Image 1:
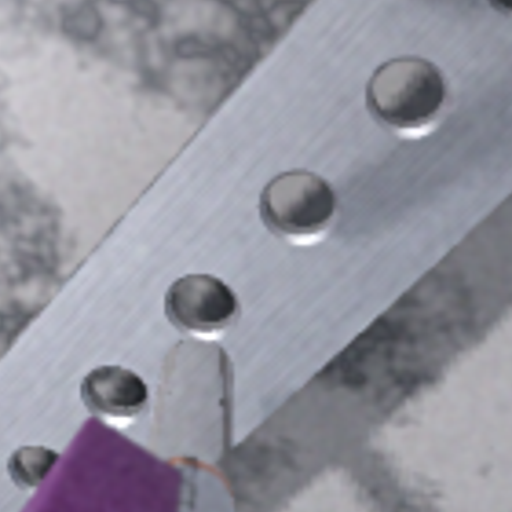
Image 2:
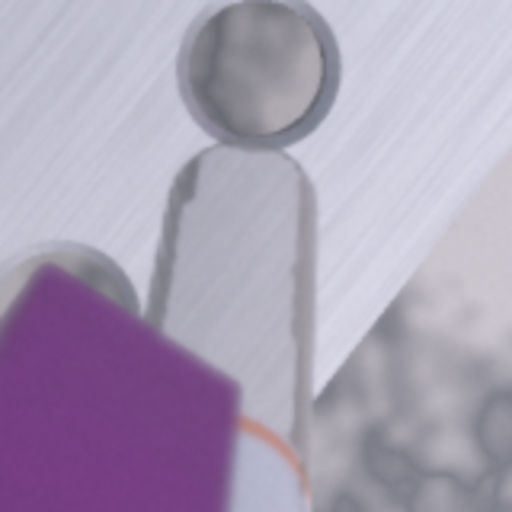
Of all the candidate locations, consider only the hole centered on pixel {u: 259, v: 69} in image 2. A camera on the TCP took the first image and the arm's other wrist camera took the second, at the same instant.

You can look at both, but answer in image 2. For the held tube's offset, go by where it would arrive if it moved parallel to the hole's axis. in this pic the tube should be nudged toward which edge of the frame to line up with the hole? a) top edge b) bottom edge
a
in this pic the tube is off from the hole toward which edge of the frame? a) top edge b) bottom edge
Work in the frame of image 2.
b
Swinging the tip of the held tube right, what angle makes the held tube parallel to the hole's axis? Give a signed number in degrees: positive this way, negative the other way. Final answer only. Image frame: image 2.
-8
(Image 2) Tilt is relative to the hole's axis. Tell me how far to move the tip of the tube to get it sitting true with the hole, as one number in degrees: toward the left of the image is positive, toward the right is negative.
8°
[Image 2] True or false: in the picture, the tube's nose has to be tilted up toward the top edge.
False
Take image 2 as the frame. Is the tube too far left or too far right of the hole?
left
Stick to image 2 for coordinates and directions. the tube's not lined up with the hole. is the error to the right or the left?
to the left
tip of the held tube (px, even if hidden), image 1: (197, 370)
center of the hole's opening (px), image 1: (202, 307)
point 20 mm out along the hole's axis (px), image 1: (179, 378)
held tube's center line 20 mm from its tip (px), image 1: (192, 425)
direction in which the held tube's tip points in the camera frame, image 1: [0.00, -0.28, 0.96]
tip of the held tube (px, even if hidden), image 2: (243, 207)
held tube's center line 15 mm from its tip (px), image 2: (232, 297)
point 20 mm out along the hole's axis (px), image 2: (290, 83)
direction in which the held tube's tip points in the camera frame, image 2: [0.00, -0.28, 0.96]
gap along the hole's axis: 28 mm
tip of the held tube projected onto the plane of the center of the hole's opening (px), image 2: (206, 169)
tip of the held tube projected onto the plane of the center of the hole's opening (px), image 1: (227, 268)
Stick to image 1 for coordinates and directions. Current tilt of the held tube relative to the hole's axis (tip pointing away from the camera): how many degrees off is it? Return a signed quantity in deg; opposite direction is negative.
16
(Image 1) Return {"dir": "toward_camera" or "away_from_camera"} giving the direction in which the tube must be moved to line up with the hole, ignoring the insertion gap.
{"dir": "away_from_camera"}
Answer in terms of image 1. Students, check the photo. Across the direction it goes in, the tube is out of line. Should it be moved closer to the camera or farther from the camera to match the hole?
Farther
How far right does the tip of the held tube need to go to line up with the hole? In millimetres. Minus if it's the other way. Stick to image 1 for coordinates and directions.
-2
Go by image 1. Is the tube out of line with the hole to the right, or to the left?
right
